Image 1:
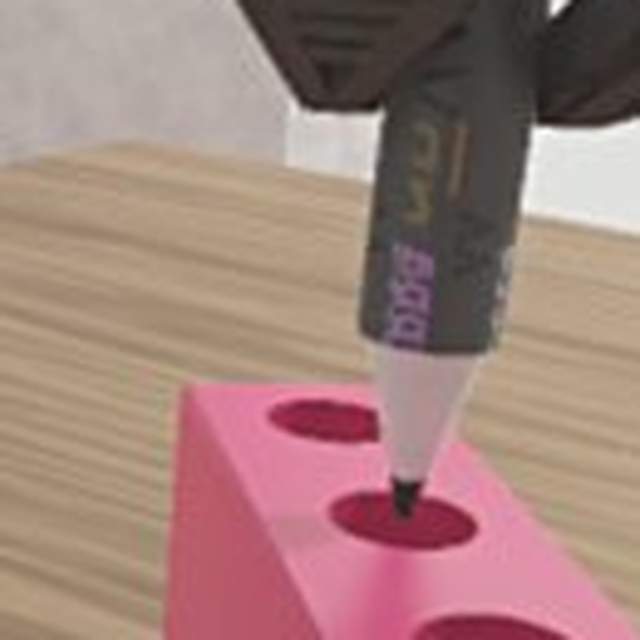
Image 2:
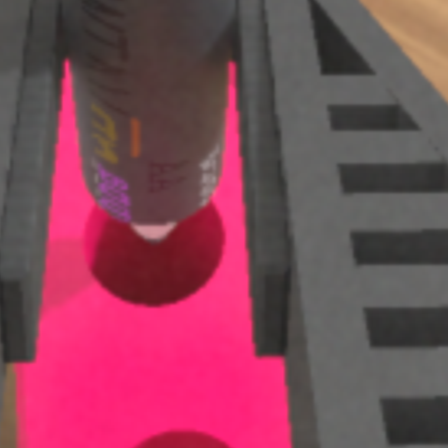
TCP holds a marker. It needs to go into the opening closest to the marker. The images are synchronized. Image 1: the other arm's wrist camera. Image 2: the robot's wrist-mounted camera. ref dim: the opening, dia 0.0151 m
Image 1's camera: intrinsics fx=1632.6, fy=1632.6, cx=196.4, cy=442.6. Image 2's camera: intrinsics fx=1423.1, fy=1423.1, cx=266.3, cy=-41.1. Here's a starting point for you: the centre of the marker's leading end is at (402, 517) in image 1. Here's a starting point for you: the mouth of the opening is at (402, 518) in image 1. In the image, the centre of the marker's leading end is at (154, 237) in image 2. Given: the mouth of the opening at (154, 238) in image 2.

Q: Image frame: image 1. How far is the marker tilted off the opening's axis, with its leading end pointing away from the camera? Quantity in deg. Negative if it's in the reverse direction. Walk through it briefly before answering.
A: Leading end at (402, 517)
30 mm back along its center line: (443, 218)
If it were straight, that would be at (441, 217)
The difference has a component of 0.2 px nearer to the camera
At about 2.28 px/mm, that's 0.2 / 2.28 = 0.1 mm
Its rear end leans asin(0.1 / 30) = 0° that way
So: 0
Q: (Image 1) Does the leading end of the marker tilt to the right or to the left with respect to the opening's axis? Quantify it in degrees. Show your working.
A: Leading end at (402, 517)
30 mm back along its center line: (443, 218)
If it were straight, that would be at (441, 217)
The difference has a component of 1.9 px to the right
At about 11.0 px/mm, that's 1.9 / 11.0 = 0.2 mm
Its rear end leans asin(0.2 / 30) = 0° that way
So: 0°
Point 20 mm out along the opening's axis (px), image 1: (428, 323)
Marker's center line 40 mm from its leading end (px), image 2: (150, 46)
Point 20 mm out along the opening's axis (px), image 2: (151, 154)
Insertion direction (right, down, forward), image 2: [-0.05, 0.56, 0.83]
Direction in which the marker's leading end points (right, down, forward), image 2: [-0.06, 0.56, 0.83]
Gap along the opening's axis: 0.2 mm
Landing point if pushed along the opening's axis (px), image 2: (154, 238)
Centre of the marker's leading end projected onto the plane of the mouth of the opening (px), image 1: (402, 518)
